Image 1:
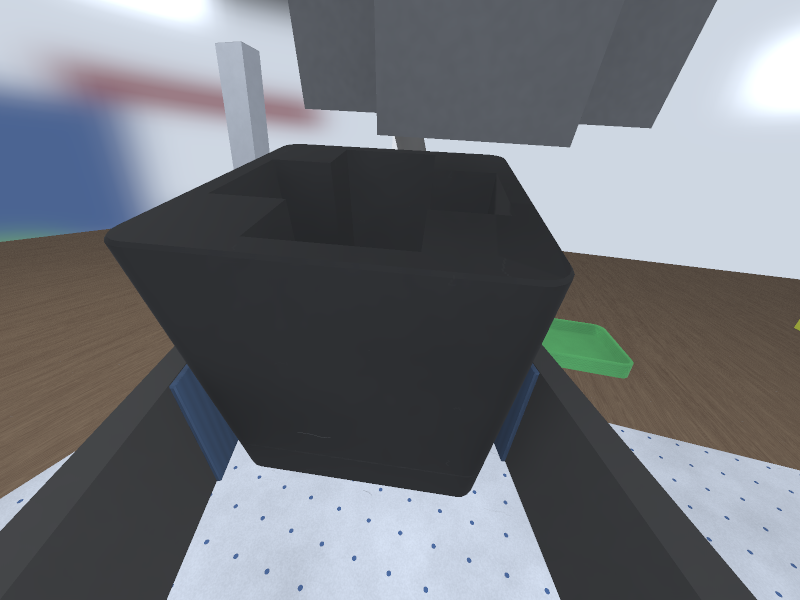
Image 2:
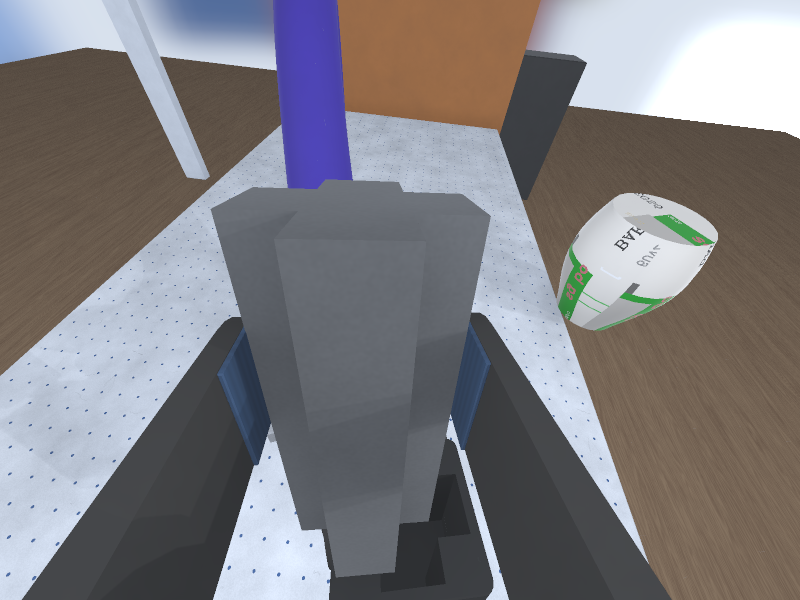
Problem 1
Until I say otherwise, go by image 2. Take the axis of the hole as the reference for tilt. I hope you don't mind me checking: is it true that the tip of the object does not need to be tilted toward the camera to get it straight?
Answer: Yes

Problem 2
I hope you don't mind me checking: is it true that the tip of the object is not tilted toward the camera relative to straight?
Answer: No

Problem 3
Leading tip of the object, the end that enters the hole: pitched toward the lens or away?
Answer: Toward the lens

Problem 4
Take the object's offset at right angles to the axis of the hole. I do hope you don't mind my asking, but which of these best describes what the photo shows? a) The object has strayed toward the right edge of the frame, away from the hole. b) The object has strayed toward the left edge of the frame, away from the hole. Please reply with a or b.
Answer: b

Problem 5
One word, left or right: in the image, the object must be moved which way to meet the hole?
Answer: right

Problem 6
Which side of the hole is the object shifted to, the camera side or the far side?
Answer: The camera side, 2 mm.

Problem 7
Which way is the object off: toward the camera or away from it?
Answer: Toward the camera, 2 mm.

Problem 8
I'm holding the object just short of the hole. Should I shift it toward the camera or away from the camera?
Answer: I should shift it away from the camera.
